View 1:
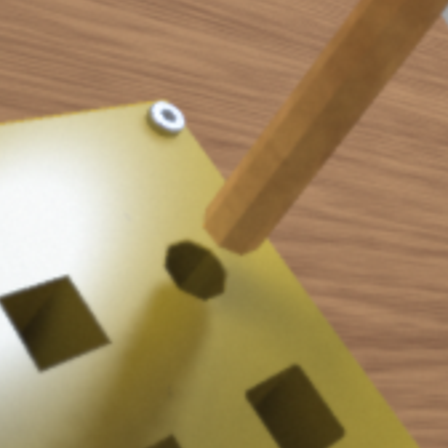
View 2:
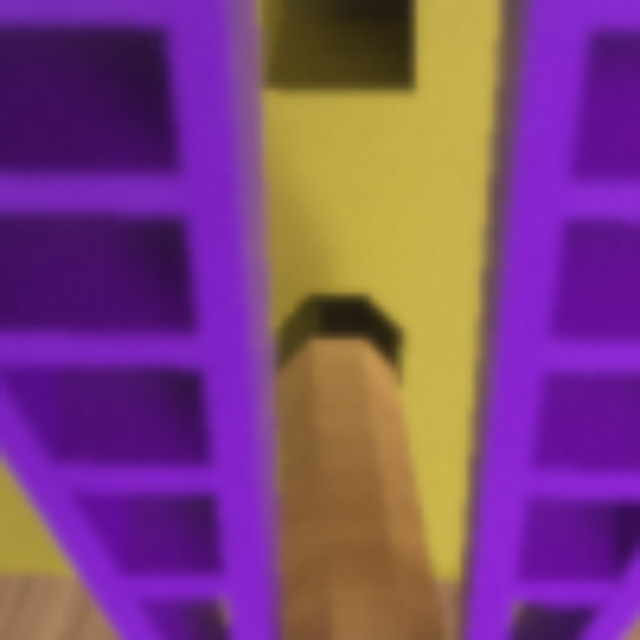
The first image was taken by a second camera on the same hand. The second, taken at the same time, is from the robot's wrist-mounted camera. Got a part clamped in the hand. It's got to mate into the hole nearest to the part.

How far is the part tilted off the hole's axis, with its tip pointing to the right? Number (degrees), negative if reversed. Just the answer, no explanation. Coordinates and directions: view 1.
+3.0

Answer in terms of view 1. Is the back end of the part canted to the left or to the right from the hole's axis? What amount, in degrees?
Left, 3.0 degrees

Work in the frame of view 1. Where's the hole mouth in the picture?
(196, 268)

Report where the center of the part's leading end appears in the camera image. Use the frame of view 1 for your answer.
(231, 229)

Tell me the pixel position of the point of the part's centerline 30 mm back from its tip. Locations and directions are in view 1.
(359, 60)

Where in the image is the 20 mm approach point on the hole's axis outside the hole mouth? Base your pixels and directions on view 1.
(283, 168)

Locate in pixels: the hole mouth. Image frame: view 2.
(337, 357)

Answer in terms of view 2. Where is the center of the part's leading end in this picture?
(336, 397)

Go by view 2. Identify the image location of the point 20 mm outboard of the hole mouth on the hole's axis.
(332, 452)

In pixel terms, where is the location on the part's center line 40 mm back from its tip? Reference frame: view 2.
(358, 618)

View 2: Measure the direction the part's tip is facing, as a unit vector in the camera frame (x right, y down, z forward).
[-0.03, -0.45, 0.89]

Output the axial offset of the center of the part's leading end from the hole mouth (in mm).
7.9 mm

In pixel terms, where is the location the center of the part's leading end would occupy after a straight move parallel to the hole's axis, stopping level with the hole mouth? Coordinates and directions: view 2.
(338, 362)

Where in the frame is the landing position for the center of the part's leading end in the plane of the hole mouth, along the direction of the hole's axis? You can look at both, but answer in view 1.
(198, 267)
